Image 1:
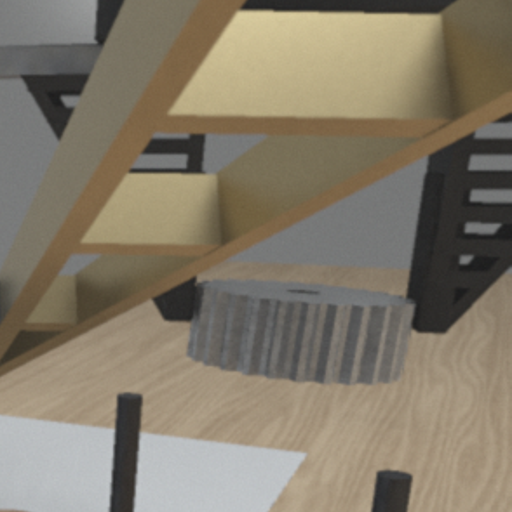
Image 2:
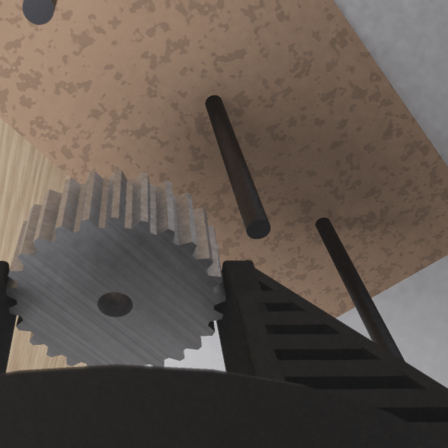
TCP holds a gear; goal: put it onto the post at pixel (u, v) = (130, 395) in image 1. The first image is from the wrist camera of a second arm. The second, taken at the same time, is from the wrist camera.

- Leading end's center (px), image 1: (290, 364)
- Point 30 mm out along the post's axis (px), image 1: (140, 248)
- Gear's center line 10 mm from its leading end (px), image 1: (299, 313)
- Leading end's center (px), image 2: (118, 253)
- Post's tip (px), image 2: (258, 229)
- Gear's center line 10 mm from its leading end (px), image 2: (116, 288)
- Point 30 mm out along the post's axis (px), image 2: (295, 335)
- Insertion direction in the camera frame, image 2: [-0.02, -0.59, 0.81]
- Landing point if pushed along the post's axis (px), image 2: (117, 228)
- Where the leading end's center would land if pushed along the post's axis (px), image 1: (286, 404)
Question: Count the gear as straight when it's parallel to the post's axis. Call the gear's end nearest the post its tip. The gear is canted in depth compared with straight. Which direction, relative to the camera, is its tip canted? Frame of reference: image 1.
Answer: Toward the camera
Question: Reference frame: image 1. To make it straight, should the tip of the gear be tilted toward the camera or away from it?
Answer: The tip should be tilted 2° away from the camera.
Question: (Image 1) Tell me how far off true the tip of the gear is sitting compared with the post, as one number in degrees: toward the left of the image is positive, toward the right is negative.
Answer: 3°
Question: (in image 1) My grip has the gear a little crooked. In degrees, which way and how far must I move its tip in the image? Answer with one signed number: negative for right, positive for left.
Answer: -3°
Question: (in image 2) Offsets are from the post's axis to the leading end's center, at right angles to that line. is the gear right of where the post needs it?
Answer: no
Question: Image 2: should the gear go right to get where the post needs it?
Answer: yes
